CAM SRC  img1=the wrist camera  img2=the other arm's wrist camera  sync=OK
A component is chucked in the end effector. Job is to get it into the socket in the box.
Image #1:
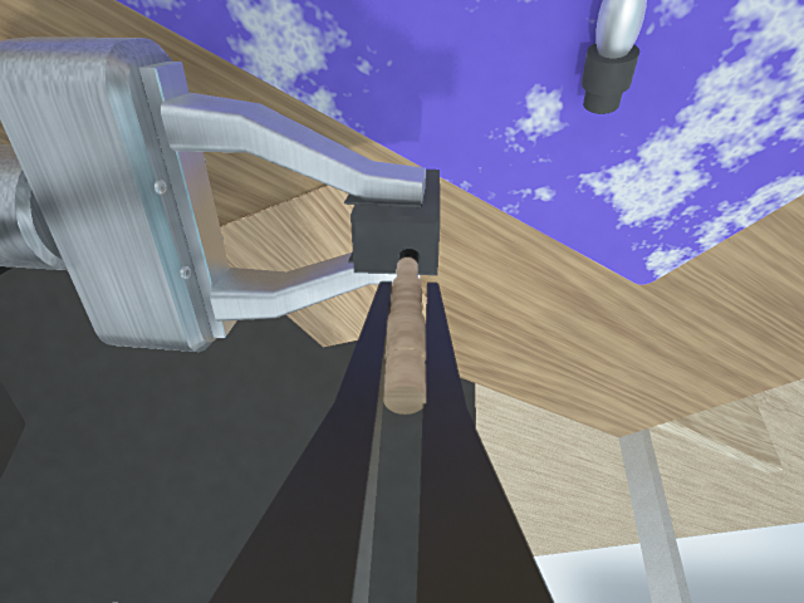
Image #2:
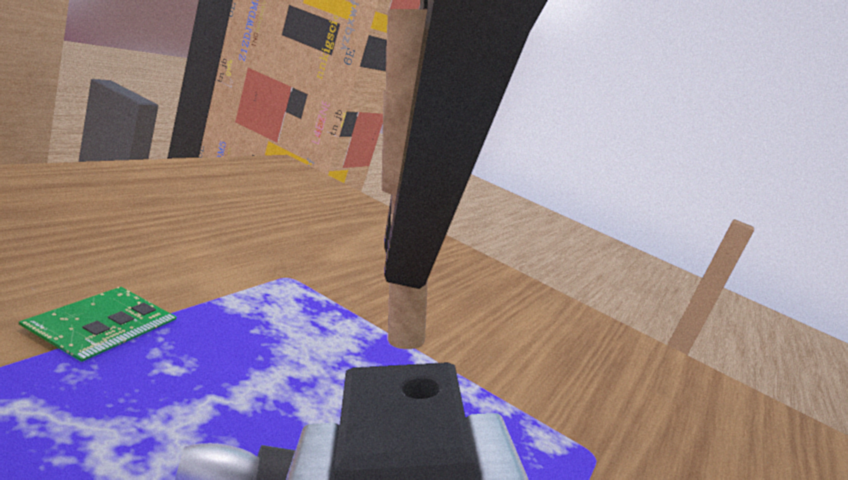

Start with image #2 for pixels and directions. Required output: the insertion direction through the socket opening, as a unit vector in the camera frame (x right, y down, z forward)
[0.03, 0.94, 0.33]
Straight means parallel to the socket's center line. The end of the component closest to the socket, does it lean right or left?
It leans left.
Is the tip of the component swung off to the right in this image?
No.
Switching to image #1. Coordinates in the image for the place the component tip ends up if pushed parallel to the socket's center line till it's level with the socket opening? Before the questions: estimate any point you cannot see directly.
[408, 252]
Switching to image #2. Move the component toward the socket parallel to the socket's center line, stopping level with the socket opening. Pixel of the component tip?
[408, 388]
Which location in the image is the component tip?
[406, 341]
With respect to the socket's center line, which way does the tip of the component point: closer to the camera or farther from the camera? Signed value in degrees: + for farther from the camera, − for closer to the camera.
-3
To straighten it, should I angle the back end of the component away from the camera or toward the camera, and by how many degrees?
Toward the camera, 3 degrees
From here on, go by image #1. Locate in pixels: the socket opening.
[409, 258]
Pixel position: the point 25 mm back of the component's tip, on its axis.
[406, 314]
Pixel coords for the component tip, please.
[407, 266]
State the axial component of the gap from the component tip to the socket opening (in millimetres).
9.9
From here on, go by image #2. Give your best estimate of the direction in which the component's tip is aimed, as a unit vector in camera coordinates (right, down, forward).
[-0.04, 0.96, 0.29]
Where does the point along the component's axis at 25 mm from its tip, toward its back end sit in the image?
[411, 208]
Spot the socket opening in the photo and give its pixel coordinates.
[420, 386]
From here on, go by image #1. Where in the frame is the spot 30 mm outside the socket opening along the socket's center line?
[404, 306]
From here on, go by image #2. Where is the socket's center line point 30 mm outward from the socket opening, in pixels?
[416, 236]
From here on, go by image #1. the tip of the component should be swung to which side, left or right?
right
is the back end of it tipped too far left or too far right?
right
